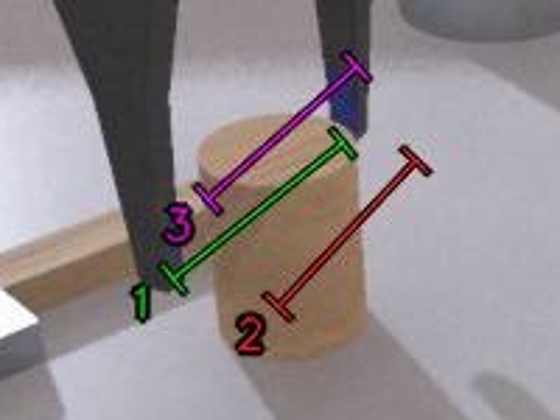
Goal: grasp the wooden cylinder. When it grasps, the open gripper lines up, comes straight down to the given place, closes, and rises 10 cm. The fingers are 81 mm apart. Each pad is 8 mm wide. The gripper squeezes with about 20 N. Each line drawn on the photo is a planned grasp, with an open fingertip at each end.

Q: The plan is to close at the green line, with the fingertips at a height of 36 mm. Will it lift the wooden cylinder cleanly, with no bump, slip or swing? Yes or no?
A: Yes
